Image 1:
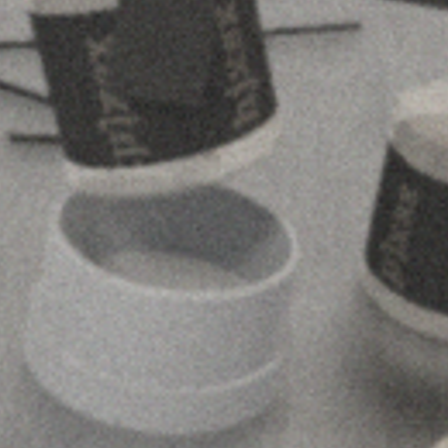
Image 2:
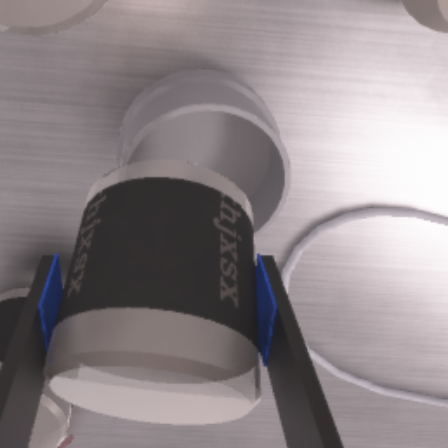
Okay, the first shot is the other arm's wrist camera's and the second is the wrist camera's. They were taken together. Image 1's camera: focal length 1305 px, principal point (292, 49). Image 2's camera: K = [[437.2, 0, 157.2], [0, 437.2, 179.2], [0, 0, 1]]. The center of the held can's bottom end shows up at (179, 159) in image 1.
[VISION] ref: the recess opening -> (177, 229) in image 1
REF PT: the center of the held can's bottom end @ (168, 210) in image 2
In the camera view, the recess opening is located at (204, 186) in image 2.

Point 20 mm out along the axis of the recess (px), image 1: (191, 144)
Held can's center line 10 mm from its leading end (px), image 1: (169, 117)
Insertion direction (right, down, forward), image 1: [-0.18, 0.93, 0.34]
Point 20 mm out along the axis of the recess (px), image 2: (211, 223)
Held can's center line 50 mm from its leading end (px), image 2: (149, 395)
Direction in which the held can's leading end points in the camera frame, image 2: [0.10, -0.76, 0.64]
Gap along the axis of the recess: 11 mm
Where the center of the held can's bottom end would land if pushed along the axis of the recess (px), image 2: (168, 191)
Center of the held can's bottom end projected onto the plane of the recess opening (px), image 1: (171, 203)

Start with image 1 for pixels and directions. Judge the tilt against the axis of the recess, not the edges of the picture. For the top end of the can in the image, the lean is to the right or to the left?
left

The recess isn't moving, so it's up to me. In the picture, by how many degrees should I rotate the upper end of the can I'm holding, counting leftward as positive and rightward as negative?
-21°

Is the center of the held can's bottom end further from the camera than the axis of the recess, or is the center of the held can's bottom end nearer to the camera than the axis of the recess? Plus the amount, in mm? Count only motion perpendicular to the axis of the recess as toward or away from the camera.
Further, 11 mm

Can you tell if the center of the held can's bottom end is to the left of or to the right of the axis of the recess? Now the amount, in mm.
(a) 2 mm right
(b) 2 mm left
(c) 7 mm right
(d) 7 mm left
b

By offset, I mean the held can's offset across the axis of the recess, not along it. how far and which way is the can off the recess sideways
2 mm left

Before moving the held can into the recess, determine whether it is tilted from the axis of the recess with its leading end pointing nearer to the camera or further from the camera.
Nearer

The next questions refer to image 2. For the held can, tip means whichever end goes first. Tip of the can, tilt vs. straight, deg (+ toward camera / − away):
20°
